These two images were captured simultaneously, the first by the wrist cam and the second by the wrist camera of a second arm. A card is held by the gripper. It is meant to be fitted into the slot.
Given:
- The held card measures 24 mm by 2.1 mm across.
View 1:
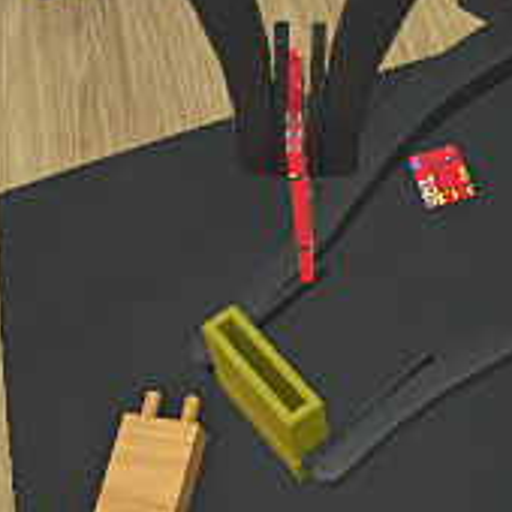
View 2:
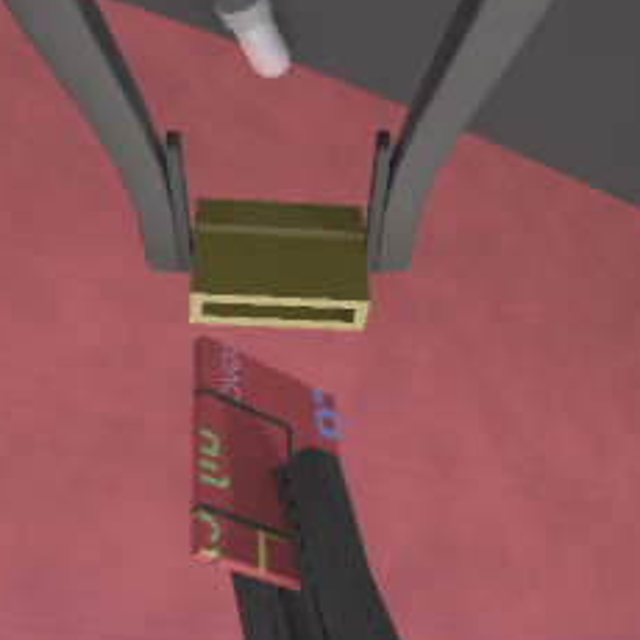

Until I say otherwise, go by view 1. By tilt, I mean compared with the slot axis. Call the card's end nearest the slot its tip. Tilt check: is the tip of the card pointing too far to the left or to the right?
left
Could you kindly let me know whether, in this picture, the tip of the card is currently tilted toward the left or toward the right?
The tip is tilted toward the left.
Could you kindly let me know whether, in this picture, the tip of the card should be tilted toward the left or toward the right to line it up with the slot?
The tip should be tilted toward the right.
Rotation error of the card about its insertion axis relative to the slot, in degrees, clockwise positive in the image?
+36
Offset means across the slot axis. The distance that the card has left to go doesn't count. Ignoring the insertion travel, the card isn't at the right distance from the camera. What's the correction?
Bring it closer to the camera.
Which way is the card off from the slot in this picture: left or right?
right
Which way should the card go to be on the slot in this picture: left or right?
left
